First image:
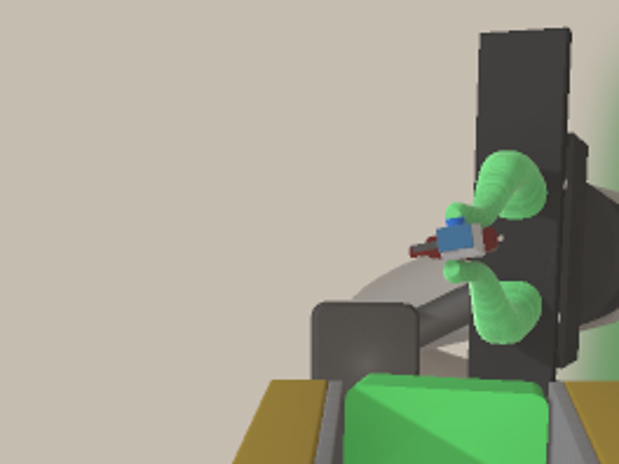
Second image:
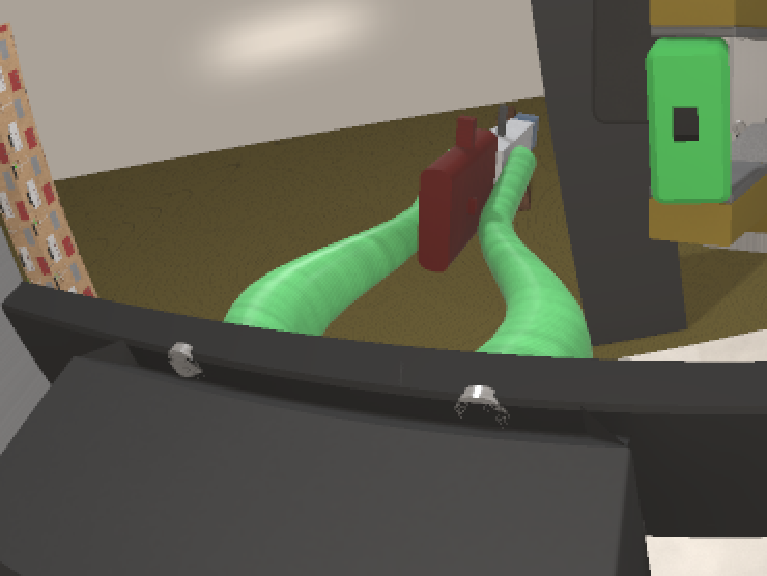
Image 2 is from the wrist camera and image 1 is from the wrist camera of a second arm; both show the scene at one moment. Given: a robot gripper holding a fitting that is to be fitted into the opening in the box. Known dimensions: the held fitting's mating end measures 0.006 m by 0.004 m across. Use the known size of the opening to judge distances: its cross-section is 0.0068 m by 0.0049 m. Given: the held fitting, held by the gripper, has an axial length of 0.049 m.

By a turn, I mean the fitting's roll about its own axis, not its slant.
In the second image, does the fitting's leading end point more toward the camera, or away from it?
away

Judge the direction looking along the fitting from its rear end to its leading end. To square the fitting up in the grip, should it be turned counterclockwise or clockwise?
counterclockwise

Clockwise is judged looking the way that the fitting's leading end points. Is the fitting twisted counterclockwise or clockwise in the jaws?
clockwise
